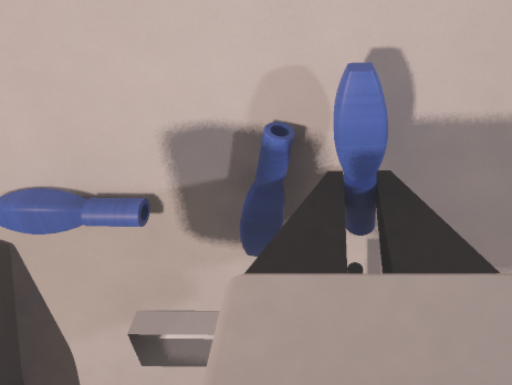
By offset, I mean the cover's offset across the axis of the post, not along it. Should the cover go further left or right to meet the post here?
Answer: left
